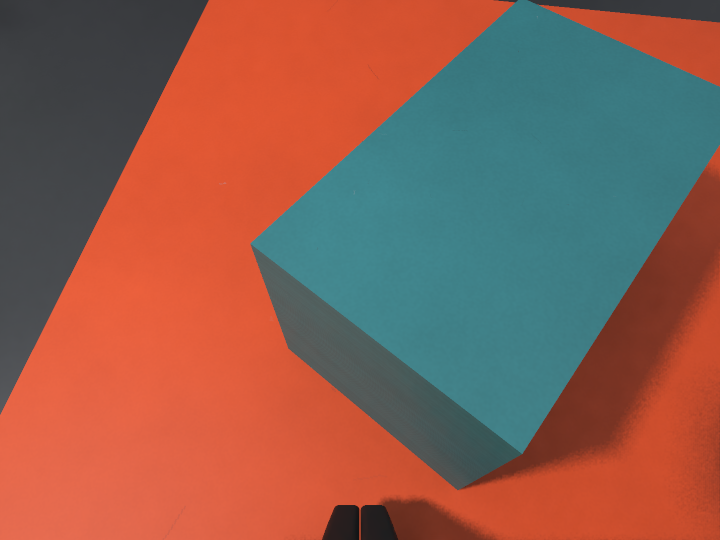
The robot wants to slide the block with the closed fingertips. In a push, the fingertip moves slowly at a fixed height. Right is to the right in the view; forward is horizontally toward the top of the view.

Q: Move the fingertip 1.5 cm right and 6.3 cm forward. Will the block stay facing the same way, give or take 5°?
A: No.
